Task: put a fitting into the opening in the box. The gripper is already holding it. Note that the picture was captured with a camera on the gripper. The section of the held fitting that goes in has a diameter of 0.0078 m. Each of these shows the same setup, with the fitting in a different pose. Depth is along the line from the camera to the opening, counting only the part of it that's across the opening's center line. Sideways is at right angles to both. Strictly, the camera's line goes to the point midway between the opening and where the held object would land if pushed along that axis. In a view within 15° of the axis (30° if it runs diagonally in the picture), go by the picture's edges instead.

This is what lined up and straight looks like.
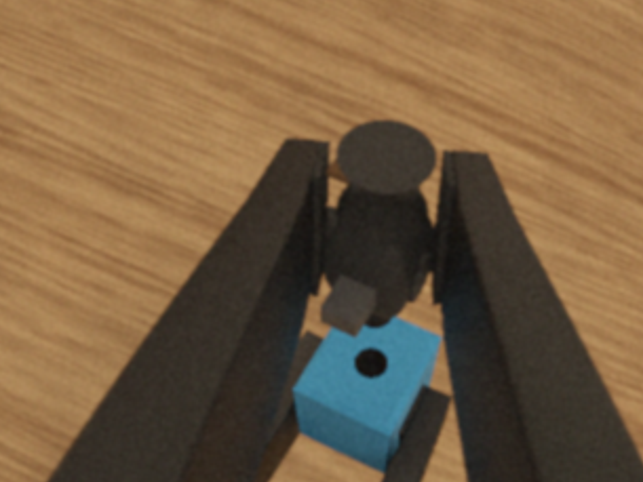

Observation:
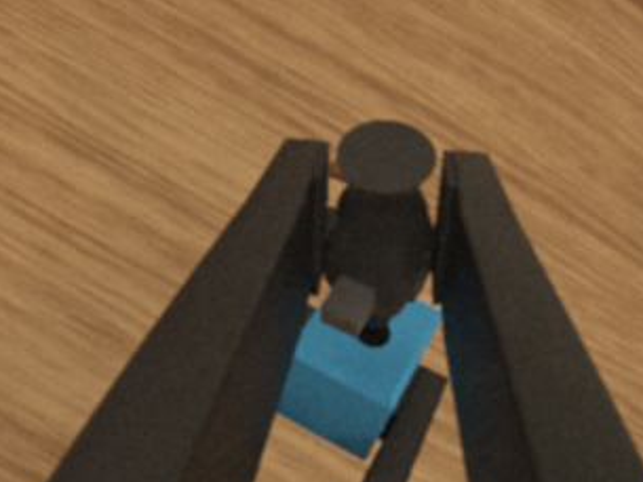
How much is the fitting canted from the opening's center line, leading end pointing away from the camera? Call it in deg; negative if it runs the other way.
+6
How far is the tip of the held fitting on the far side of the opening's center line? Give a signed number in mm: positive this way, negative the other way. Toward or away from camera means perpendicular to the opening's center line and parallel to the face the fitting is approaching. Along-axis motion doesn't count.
-0.8
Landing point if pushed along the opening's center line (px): (367, 332)
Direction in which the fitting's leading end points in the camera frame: [-0.06, 0.60, 0.80]

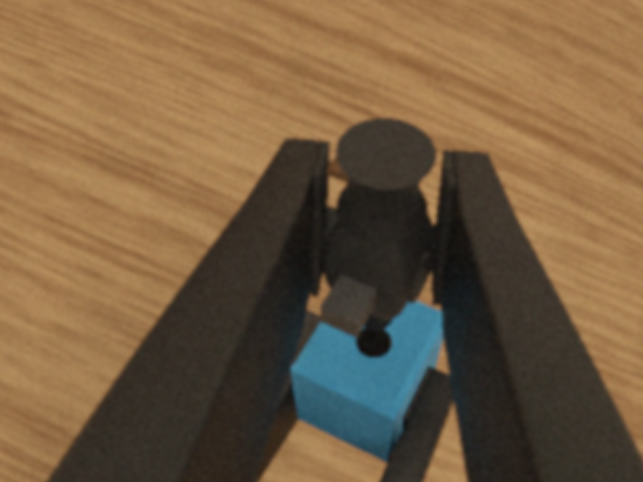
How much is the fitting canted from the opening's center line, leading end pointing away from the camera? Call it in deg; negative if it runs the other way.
-1
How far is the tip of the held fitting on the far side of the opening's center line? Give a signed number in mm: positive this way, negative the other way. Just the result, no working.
0.0
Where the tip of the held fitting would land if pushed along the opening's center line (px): (373, 341)
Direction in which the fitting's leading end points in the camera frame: [-0.06, 0.62, 0.78]

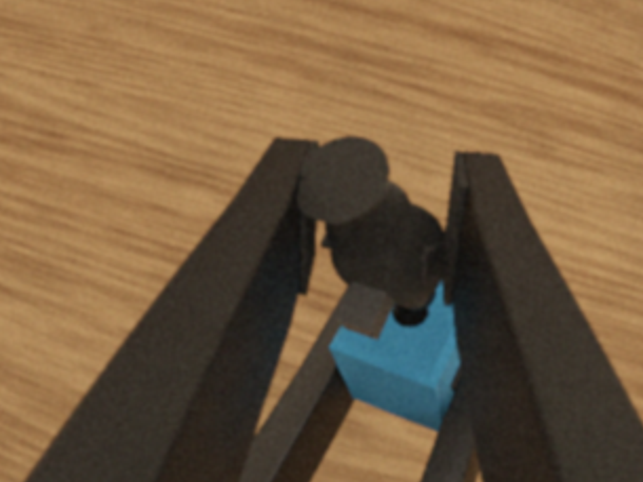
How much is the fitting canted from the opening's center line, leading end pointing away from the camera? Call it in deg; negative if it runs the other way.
+6
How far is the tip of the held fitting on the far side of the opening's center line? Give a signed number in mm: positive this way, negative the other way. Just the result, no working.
+0.5
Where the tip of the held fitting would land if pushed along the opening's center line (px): (421, 306)
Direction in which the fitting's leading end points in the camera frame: [0.27, 0.45, 0.85]

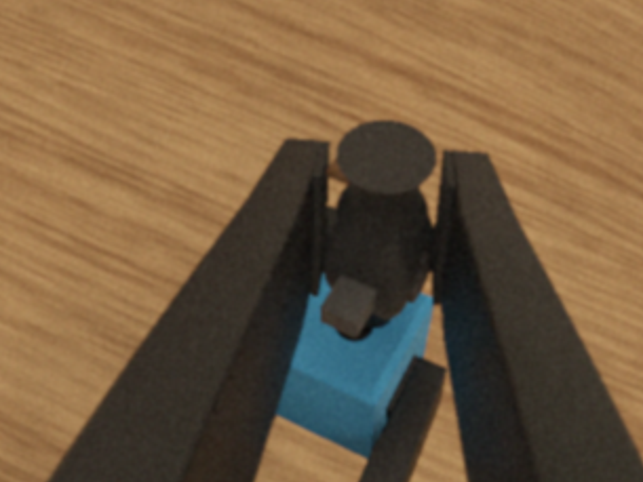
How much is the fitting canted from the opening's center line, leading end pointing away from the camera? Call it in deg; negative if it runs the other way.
+3
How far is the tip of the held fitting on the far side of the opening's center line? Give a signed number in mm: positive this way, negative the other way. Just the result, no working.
+2.5
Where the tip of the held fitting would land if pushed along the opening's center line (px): (374, 315)
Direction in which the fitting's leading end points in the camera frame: [-0.06, 0.60, 0.80]

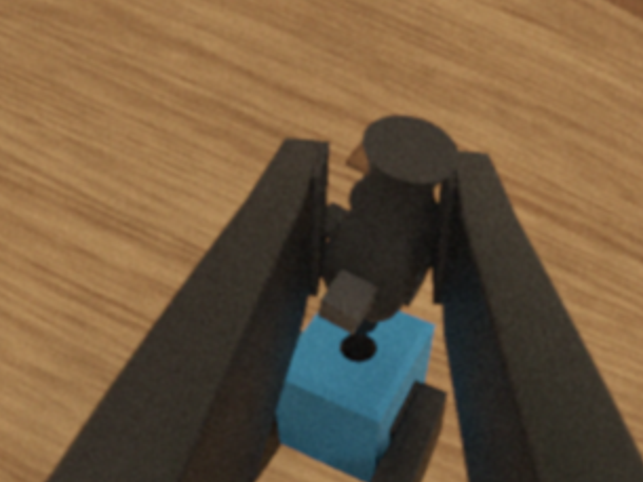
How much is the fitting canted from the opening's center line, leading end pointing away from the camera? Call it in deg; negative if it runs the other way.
+5
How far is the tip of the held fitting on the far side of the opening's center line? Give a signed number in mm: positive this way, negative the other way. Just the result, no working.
-0.1
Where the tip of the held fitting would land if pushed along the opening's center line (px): (358, 347)
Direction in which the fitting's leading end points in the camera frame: [-0.21, 0.65, 0.73]

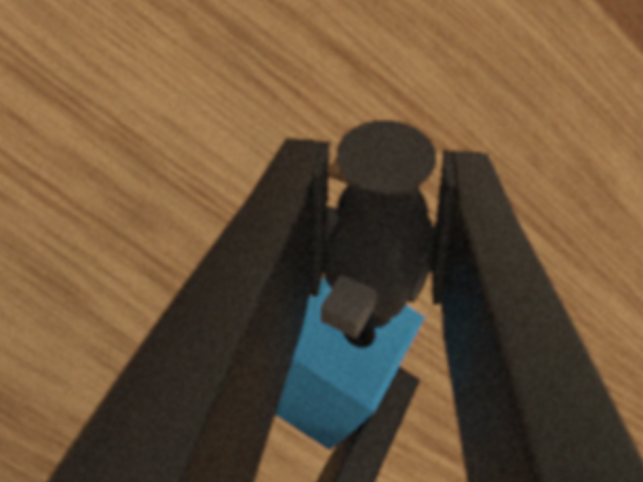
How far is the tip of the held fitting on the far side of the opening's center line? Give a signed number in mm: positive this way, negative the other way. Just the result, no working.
-1.6
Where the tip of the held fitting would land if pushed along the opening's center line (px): (355, 336)
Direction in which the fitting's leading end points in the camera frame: [-0.06, 0.60, 0.80]

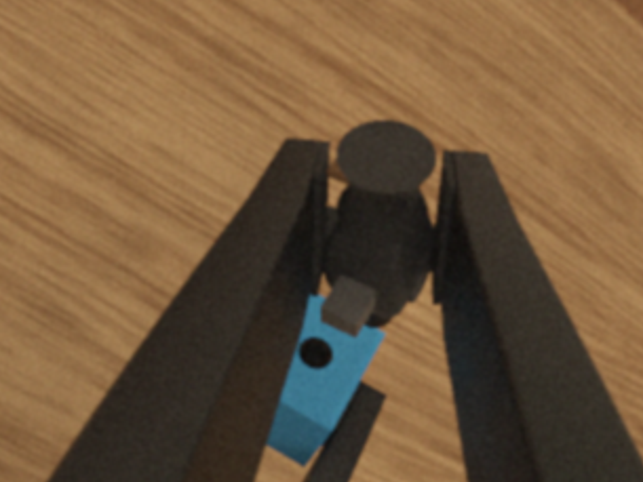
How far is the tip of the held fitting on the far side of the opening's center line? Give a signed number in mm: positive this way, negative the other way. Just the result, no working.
+4.8
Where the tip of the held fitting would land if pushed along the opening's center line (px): (350, 351)
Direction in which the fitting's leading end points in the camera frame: [-0.06, 0.60, 0.80]
